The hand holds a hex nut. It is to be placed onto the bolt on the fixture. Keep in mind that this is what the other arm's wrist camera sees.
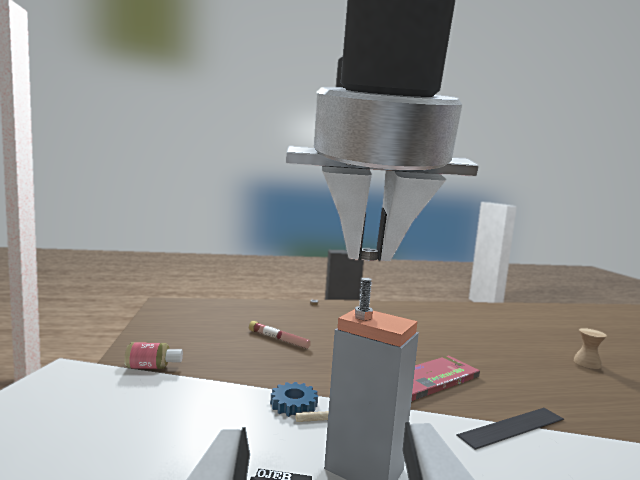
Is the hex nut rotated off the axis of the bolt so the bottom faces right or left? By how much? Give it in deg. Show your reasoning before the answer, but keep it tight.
Bottom at [368, 259]
10 mm back along its center line: [369, 241]
If it were straight, that would be at [369, 241]
The difference has a component of 0.0 px left
At about 1.81 px/mm, that's 0.0 / 1.81 = 0.0 mm
Its back end leans asin(0.0 / 10) = 0° that way
Answer: 0°
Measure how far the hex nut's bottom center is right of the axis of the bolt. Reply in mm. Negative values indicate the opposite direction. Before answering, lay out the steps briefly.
Bottom at [368, 259], bolt at [366, 278]
Gap along the axis ≈ 11.5 mm
Pushed straight on, it lands at [366, 278]
Its miss has a component of 0.0 px left
Scale that way ≈ 1.78 px/mm
Offset = 0.0 / 1.78 = 0.0 mm
Answer: 0.0
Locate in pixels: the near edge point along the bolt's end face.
[366, 280]
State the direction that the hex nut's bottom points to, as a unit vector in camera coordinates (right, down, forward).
[-0.07, 0.99, 0.16]
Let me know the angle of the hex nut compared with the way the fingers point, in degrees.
13°
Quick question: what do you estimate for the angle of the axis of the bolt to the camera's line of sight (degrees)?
76°
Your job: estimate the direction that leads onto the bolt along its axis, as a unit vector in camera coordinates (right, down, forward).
[-0.07, 0.99, 0.15]
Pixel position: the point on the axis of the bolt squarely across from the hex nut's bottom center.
[368, 259]
